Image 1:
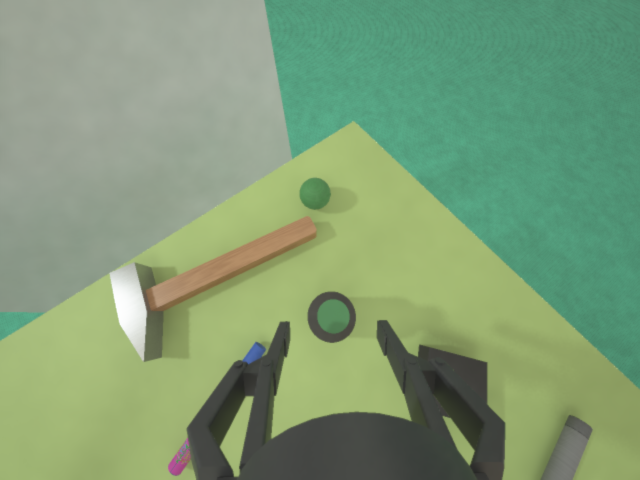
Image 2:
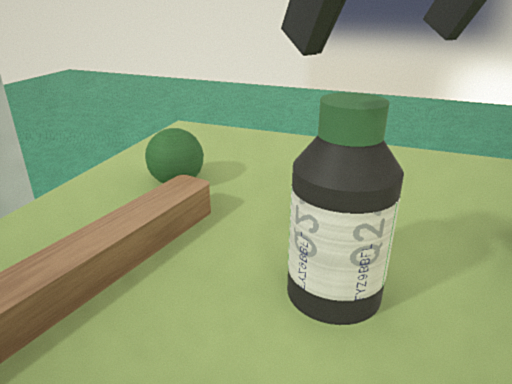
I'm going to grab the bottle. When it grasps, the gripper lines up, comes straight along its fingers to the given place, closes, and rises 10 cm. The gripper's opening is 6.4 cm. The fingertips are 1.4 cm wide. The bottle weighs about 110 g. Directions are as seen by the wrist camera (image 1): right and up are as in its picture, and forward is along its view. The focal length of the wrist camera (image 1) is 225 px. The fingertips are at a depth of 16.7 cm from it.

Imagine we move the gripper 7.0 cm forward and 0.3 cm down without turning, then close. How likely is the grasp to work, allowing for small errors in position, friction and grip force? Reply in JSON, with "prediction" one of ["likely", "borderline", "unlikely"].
{"prediction": "likely"}
